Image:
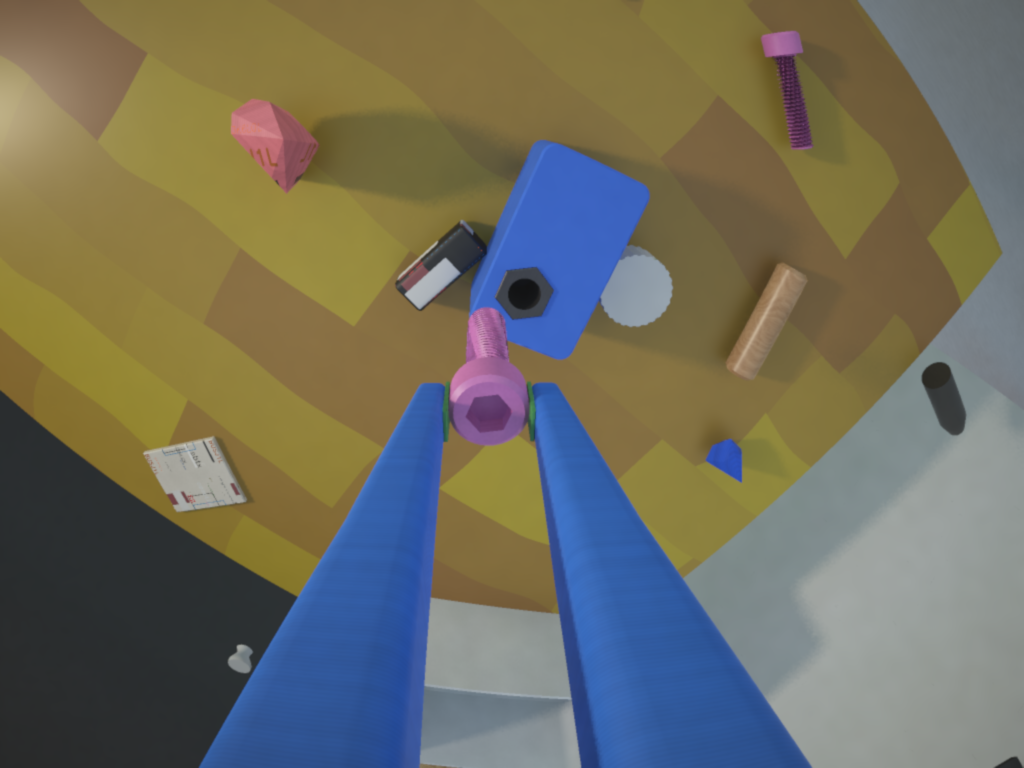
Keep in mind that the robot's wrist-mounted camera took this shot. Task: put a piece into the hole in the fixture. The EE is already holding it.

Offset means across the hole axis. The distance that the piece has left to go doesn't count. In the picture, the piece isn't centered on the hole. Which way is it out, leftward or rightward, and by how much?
Leftward, 14.5 mm
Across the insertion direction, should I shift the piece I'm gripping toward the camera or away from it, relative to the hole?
I should shift it away from the camera.
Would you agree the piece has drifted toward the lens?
Yes
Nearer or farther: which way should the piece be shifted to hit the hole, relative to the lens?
Farther
